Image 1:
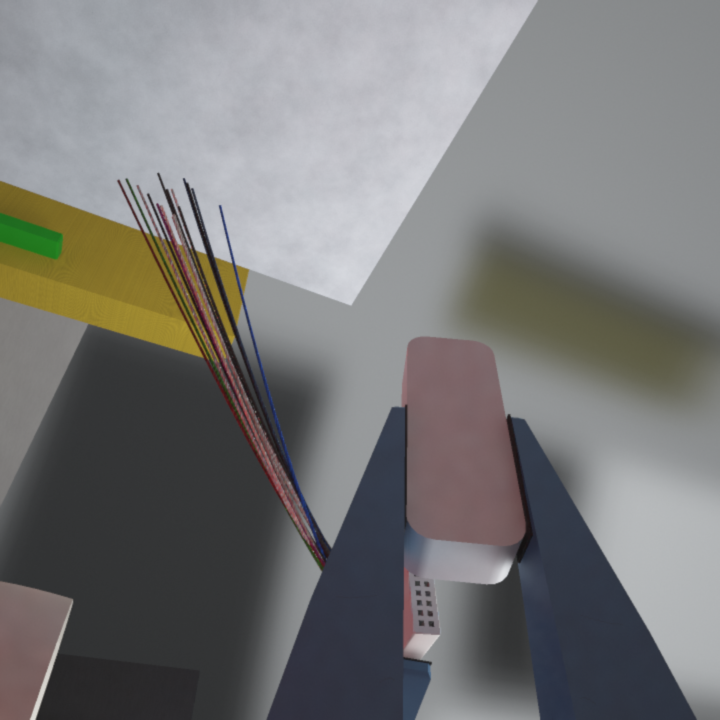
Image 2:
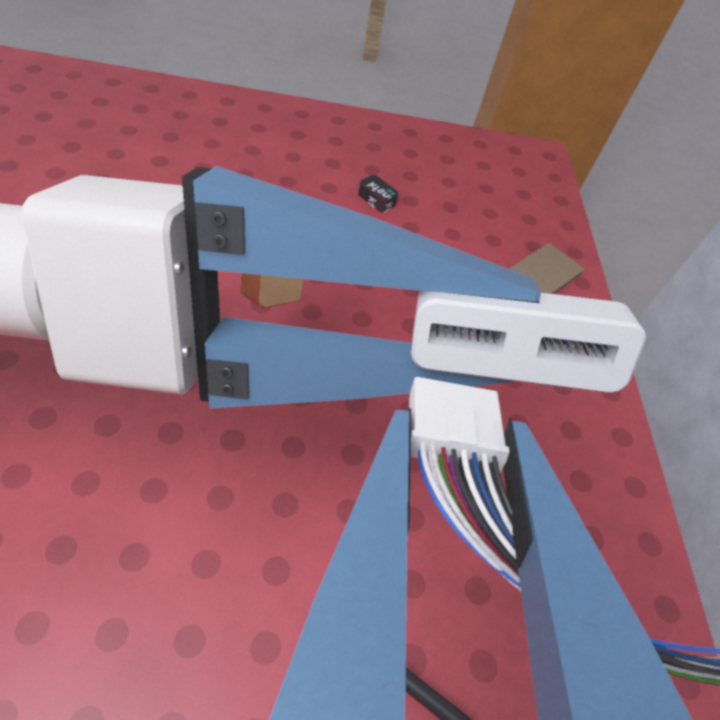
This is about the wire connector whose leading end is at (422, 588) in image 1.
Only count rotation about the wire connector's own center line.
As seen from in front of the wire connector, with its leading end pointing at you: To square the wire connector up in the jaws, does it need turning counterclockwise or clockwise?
Clockwise
